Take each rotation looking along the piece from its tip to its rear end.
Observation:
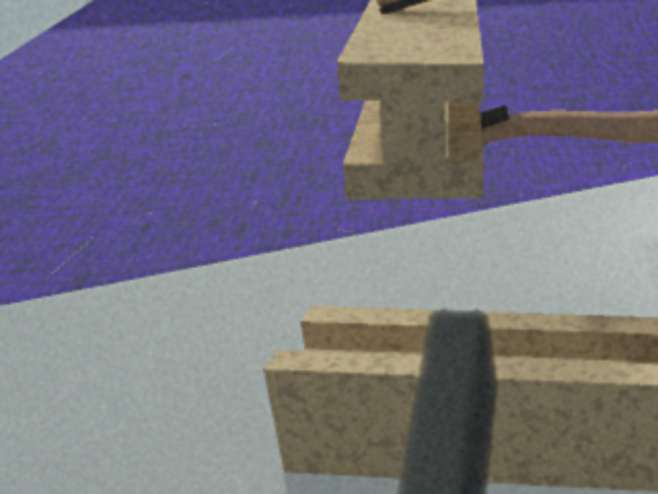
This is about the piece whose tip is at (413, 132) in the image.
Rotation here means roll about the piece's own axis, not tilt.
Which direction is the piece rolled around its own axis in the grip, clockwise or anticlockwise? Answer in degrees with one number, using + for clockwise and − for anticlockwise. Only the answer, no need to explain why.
19
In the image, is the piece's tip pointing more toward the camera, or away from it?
Toward
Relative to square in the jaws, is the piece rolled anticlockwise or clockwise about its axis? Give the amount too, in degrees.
Clockwise, 19°
